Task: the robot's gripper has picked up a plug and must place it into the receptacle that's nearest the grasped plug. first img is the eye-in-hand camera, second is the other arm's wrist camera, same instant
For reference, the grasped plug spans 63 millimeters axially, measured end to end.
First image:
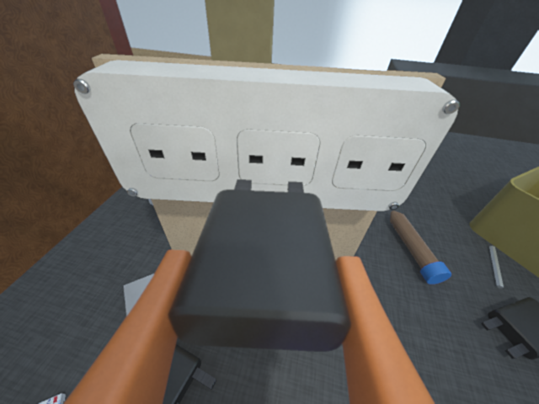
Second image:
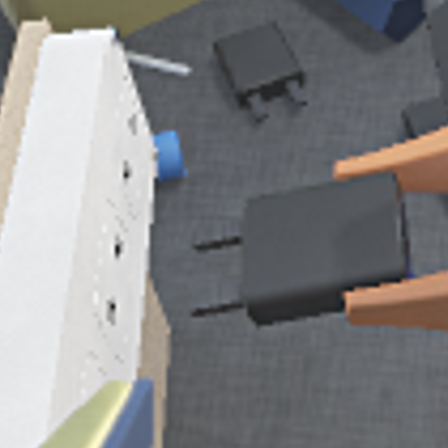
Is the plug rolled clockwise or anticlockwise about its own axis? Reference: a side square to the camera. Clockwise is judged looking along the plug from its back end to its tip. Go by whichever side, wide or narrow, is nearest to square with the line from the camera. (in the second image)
Clockwise
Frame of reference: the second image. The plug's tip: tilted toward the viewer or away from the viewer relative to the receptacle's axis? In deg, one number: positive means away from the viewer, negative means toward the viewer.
7.1
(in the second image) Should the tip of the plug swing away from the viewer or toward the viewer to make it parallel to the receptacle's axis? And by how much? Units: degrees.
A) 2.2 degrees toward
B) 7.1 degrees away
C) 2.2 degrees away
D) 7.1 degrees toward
D
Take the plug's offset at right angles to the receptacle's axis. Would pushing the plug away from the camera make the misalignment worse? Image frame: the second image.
No
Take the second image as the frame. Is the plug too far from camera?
No
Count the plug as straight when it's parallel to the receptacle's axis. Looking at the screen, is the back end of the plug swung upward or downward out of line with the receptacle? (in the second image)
upward
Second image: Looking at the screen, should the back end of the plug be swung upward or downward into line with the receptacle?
downward
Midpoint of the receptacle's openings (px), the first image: (277, 160)
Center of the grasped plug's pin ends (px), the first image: (269, 183)
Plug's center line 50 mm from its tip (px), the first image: (262, 281)
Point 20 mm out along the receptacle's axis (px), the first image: (276, 184)
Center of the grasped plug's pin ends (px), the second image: (192, 271)
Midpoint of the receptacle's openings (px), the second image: (115, 278)
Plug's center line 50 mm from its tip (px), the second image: (359, 240)
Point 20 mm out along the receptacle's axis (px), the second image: (181, 271)
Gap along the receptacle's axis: 24 mm
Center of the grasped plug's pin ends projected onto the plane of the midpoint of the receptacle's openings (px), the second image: (110, 281)
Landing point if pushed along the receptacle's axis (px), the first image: (271, 154)
